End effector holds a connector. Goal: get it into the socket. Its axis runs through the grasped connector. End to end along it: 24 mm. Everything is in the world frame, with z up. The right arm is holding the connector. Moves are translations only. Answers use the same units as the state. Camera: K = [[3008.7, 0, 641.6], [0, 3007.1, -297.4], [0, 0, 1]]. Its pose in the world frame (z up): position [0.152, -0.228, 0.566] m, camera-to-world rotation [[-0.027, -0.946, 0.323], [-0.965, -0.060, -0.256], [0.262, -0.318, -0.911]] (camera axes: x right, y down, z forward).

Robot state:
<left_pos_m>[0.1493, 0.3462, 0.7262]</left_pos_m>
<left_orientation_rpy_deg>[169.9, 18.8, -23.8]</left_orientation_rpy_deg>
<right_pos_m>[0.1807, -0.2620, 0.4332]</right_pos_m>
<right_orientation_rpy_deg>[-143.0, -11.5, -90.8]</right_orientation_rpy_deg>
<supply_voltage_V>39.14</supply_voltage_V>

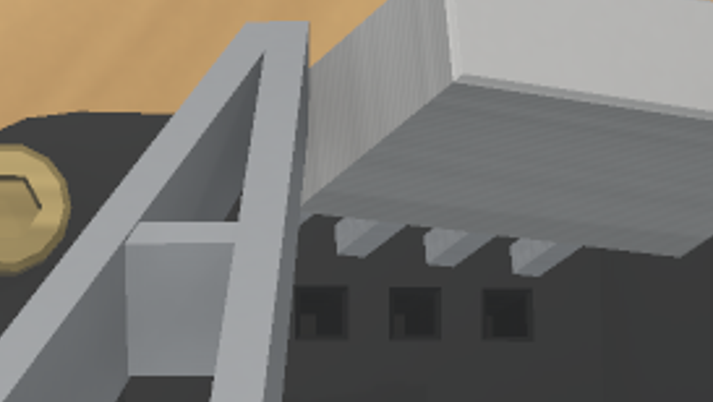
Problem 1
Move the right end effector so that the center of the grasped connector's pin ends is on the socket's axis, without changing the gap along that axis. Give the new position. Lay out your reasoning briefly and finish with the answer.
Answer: Now at [0.1807, -0.2620, 0.4332]
Move by [-0.0017, -0.0009, 0.0000]
x: 0.1807 - 0.0017 = 0.1790
y: -0.2620 - 0.0009 = -0.2629
z: 0.4332 + 0.0000 = 0.4332
=> [0.1790, -0.2629, 0.4332]
